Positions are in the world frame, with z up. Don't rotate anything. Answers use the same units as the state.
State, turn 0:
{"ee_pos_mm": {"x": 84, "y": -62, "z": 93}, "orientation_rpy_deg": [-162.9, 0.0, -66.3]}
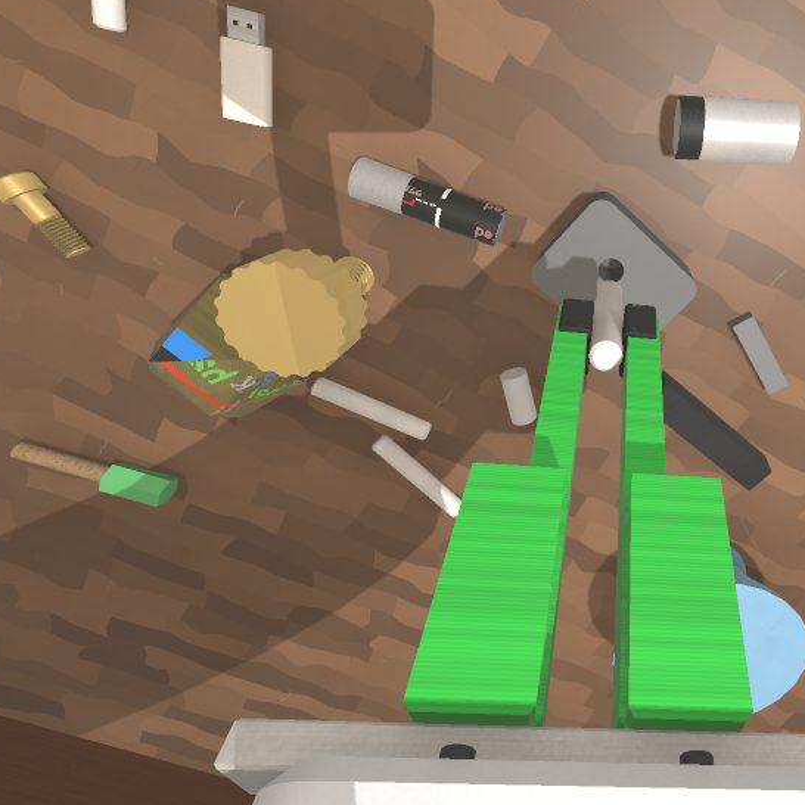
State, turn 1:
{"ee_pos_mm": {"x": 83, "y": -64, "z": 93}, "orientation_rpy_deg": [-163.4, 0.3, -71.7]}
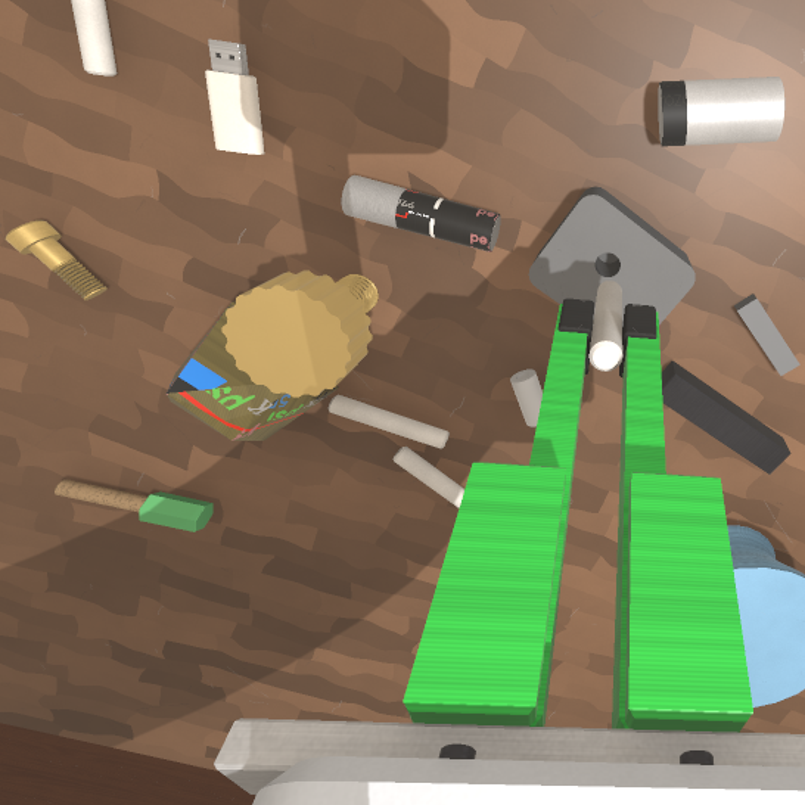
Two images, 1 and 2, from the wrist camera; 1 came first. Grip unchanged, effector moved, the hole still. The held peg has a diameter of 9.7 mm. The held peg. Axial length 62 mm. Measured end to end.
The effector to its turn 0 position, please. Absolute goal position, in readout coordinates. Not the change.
{"x": 84, "y": -62, "z": 93}
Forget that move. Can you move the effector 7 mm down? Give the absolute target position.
{"x": 83, "y": -64, "z": 86}
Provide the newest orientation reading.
[-163.4, 0.3, -71.7]
